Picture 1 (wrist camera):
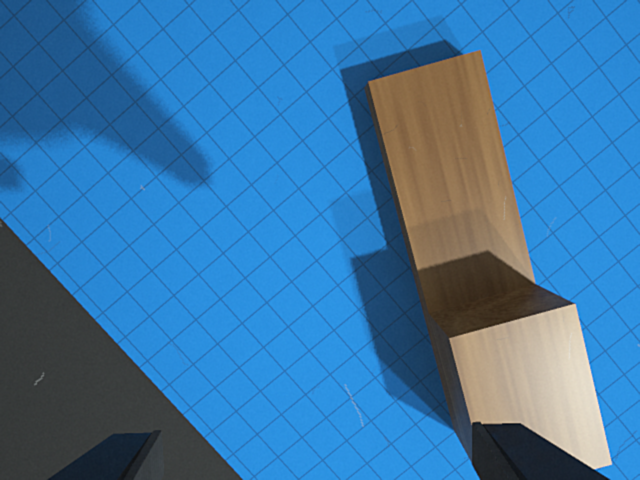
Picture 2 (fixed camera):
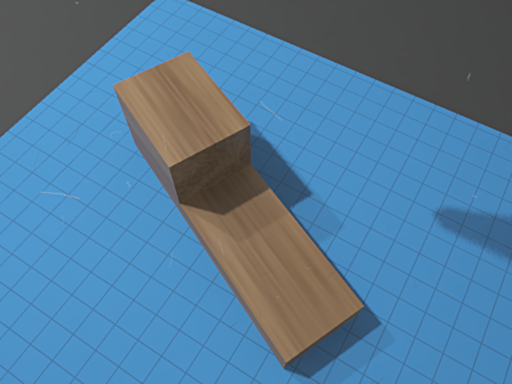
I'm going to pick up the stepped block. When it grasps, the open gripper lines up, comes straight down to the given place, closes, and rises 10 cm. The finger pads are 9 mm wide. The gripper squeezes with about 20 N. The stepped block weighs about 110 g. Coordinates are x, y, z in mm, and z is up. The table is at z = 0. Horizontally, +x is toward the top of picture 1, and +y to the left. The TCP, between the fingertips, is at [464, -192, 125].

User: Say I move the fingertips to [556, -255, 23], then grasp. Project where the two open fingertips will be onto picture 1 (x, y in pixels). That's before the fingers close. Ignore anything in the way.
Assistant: [405, 66] and [573, 63]

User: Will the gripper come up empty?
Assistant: Yes

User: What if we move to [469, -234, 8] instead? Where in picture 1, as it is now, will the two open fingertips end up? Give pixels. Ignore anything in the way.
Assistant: [344, 296] and [494, 292]
